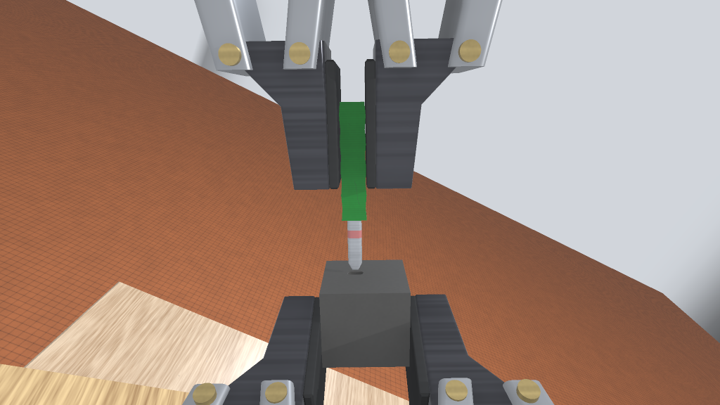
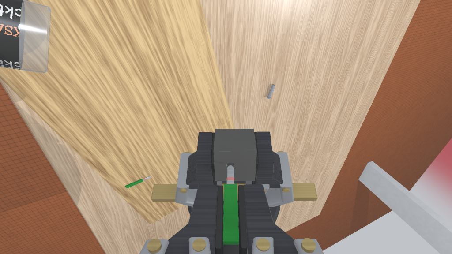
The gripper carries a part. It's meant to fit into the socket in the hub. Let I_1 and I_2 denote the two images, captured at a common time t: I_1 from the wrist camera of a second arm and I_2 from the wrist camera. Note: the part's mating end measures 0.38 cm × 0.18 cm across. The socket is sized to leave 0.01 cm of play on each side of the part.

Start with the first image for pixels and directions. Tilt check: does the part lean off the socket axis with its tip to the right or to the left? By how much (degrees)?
0 deg
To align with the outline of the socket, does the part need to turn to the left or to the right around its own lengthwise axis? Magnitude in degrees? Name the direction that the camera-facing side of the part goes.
Can't tell exactly from this view: somewhere between 25 deg left and 10 deg right. I'd look again from closer, or from another side.
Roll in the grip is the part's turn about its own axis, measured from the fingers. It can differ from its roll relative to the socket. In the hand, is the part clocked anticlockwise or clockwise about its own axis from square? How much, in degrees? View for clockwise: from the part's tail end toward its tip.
Hard to tell from this view: probably between 10 deg clockwise and 24 deg anticlockwise. I'd look again from closer, or from another side.
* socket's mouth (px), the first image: (355, 272)
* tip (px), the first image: (355, 268)
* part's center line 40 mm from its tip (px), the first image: (352, 122)
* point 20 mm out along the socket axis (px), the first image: (354, 203)
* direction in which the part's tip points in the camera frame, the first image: [0.01, 0.97, 0.25]
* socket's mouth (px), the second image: (230, 164)
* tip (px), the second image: (230, 166)
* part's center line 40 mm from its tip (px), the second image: (231, 231)
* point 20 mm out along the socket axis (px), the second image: (230, 192)
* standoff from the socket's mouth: 1.2 mm
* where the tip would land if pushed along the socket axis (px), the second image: (230, 164)
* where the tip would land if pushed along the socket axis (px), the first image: (355, 272)
